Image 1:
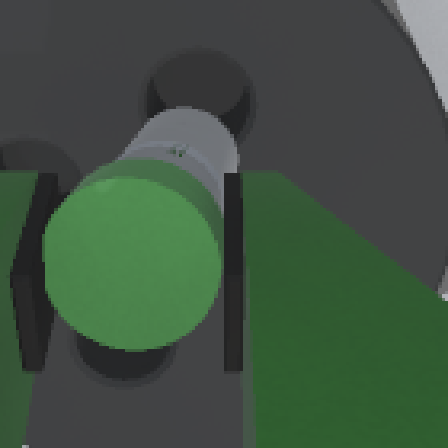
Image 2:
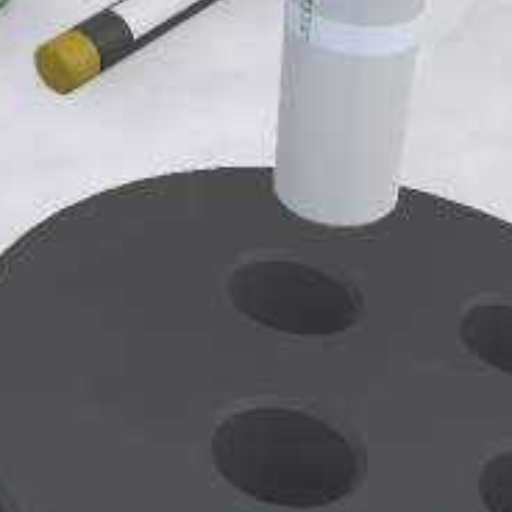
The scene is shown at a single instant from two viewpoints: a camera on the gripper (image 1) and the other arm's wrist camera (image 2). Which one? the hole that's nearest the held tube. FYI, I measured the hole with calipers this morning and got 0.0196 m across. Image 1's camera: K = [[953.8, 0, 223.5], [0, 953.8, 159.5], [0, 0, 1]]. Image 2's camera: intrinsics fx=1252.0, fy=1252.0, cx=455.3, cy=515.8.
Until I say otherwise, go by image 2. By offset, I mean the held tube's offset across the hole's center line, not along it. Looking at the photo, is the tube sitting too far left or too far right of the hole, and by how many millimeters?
Too far right, 2.8 mm
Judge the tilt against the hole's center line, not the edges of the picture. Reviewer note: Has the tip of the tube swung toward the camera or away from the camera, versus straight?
The tip has swung 3° away from the camera.
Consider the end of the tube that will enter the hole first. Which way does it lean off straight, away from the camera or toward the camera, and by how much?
Away from the camera, 3°
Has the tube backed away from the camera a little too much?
No
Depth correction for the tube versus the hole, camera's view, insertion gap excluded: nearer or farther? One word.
farther
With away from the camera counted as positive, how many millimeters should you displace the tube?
2.6 mm
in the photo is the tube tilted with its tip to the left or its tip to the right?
right
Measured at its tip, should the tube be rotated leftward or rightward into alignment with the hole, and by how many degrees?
Leftward, 7°
